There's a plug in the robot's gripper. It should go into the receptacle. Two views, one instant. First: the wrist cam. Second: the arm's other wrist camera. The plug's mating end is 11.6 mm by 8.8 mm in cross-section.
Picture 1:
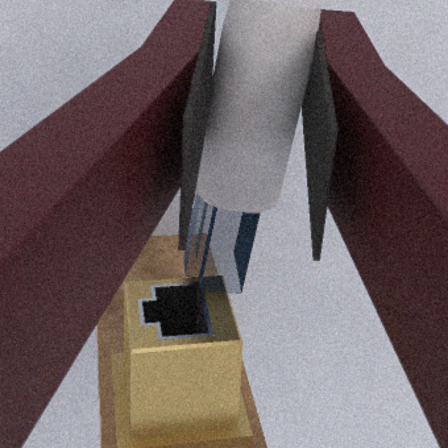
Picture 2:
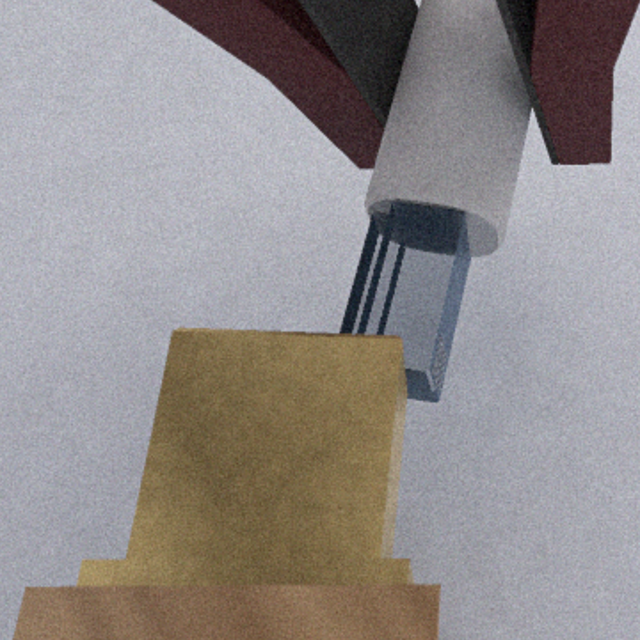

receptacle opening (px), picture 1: (180, 309)
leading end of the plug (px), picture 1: (217, 271)
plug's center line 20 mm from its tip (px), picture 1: (241, 162)
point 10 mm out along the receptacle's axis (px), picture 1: (182, 253)
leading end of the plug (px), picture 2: (396, 383)
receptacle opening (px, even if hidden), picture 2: (302, 361)
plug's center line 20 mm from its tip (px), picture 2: (445, 183)
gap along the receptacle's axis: 0.6 mm
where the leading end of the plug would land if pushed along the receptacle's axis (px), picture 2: (396, 389)
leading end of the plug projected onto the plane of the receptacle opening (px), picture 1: (217, 274)
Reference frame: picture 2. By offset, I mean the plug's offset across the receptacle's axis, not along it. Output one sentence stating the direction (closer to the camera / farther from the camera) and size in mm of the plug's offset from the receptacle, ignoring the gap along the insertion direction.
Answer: The plug is 7.6 mm farther from the camera.
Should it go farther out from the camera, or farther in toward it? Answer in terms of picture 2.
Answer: Farther in toward the camera, 7.6 mm.
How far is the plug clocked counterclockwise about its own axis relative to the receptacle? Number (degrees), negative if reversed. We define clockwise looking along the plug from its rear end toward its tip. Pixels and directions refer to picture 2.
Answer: -4.3
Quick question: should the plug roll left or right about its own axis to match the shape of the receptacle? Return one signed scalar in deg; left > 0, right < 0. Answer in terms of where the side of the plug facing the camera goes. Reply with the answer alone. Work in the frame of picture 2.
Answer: -4.3
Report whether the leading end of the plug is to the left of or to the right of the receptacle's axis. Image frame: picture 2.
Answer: right
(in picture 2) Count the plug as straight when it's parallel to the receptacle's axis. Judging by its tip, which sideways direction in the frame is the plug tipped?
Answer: Left
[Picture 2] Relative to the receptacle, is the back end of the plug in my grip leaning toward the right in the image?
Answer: Yes
